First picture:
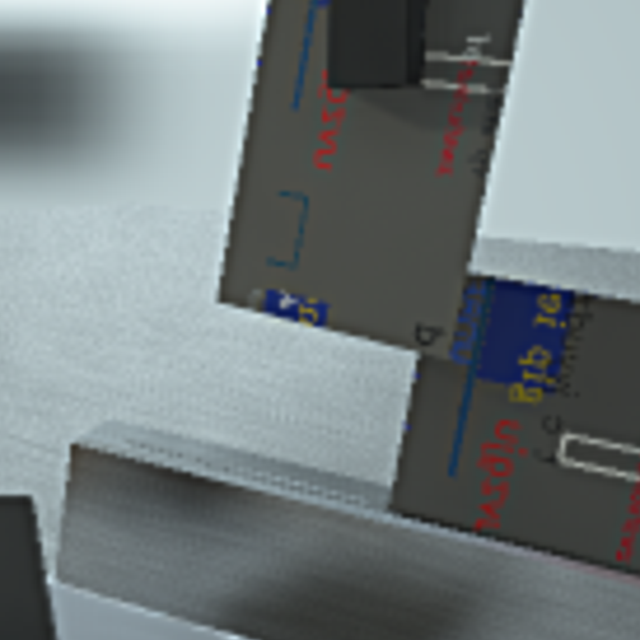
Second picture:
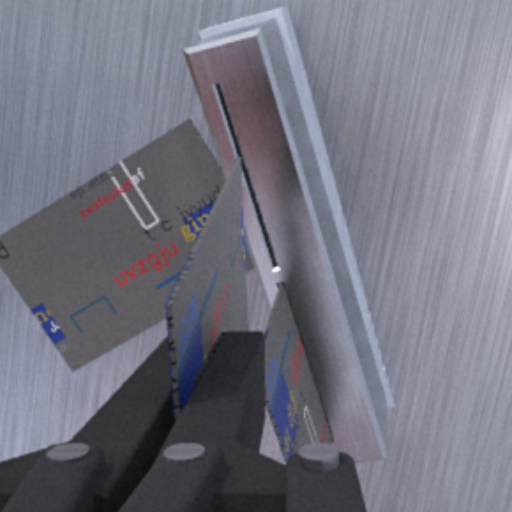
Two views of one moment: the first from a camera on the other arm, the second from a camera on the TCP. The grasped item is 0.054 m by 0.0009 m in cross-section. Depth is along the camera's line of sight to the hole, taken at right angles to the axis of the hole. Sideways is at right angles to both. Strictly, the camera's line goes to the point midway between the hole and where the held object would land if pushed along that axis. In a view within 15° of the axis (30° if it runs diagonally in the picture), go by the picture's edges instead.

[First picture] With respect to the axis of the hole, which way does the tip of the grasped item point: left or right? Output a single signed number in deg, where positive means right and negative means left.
-1
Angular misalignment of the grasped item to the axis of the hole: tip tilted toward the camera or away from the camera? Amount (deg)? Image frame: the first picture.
toward, 3 deg
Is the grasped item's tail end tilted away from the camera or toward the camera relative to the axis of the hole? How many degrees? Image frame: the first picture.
away, 3 deg
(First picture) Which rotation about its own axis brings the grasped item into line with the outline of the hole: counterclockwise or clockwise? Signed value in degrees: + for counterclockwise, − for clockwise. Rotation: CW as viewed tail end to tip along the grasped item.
15
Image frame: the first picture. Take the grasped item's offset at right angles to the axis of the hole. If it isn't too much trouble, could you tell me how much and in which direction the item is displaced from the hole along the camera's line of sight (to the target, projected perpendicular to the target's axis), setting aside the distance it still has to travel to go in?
2 mm toward the camera
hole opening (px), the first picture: [241, 469]
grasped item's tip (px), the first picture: [326, 329]
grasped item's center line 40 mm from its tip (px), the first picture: [362, 138]
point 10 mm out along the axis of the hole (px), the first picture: [248, 426]
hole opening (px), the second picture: [247, 180]
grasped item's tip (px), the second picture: [244, 266]
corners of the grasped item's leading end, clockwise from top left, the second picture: [237, 163], [241, 163], [250, 361], [246, 361]
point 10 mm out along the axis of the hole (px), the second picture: [241, 190]
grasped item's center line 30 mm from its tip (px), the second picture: [229, 317]
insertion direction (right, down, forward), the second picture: [0.02, -0.33, 0.94]
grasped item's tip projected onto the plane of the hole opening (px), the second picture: [263, 222]
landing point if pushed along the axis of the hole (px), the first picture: [299, 483]
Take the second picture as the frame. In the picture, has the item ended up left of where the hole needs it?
No
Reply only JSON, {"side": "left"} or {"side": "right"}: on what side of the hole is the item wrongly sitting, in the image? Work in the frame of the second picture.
{"side": "right"}
